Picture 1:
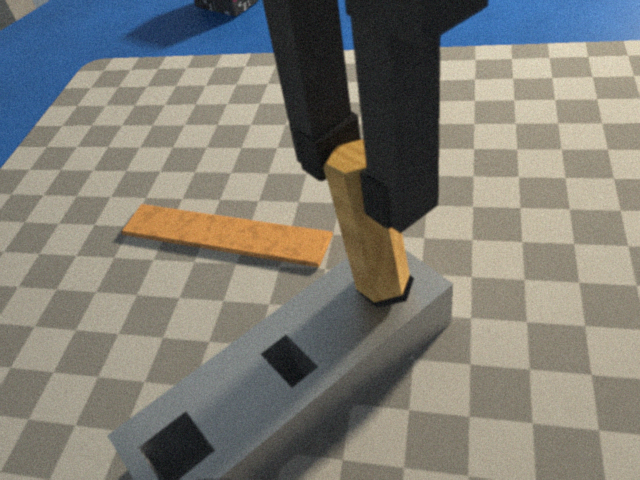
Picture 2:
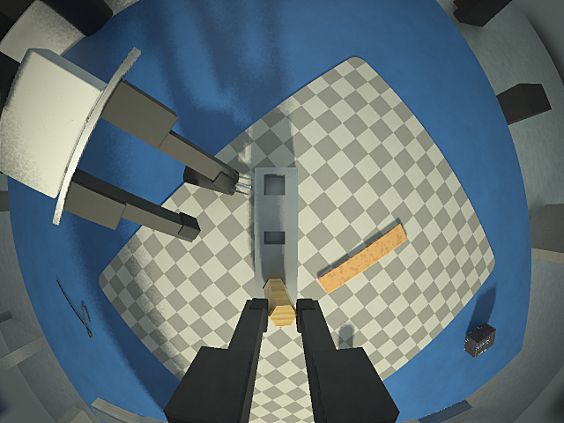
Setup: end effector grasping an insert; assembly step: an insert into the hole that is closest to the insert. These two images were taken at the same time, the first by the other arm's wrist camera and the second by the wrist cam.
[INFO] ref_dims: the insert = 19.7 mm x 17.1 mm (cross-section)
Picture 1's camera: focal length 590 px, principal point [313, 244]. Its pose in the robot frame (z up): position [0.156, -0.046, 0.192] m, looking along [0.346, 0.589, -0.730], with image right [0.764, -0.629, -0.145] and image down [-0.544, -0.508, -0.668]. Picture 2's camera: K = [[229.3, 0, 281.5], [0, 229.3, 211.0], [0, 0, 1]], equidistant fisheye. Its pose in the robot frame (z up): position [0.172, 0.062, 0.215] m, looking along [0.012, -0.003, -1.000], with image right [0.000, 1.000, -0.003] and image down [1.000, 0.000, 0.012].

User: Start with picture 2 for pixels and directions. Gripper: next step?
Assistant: Tilt the insert's back end 7.7° left, pivoting on its tip. Move the insert 0.9 mm farther from the camera. Then guide it straight in.
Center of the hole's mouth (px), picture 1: [385, 284]
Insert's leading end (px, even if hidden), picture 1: [383, 283]
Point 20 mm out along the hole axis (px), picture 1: [381, 247]
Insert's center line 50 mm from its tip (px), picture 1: [358, 170]
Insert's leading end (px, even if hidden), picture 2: [274, 287]
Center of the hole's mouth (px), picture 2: [274, 288]
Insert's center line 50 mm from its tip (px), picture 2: [282, 312]
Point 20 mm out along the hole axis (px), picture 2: [273, 296]
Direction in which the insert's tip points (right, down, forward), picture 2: [-0.13, -0.01, 0.99]
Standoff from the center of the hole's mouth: 1.3 mm
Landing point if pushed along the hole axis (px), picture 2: [274, 287]
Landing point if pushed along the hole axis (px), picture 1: [383, 285]
